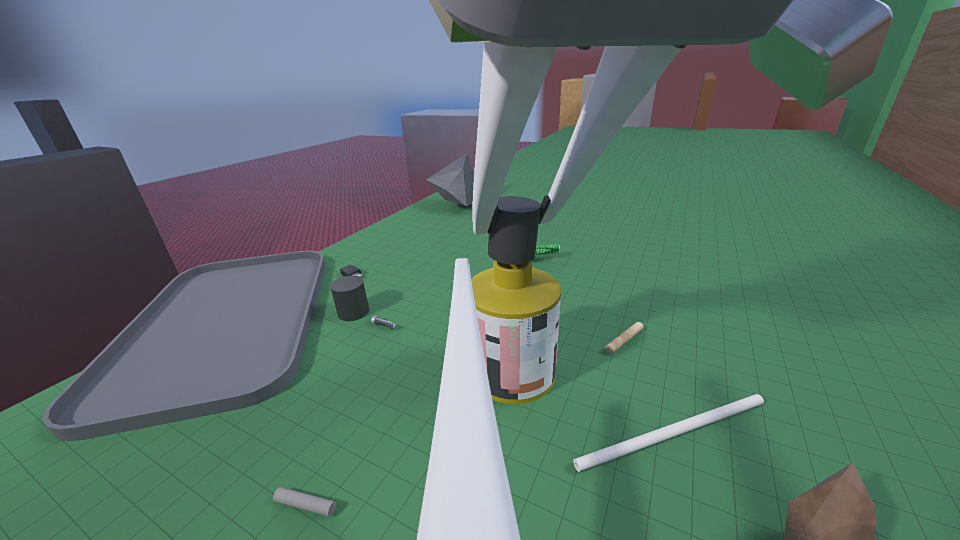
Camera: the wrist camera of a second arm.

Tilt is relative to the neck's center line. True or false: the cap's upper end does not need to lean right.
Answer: true

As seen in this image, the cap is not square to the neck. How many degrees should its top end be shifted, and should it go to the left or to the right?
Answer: 4 degrees, to the left

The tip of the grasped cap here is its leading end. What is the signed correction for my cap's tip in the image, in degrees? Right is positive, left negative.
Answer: 4°

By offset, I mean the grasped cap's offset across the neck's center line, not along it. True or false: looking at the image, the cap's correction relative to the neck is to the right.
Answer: True
